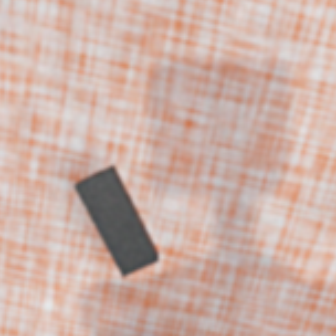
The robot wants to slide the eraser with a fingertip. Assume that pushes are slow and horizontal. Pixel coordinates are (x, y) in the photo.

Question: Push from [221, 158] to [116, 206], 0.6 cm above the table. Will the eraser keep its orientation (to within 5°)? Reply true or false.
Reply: false
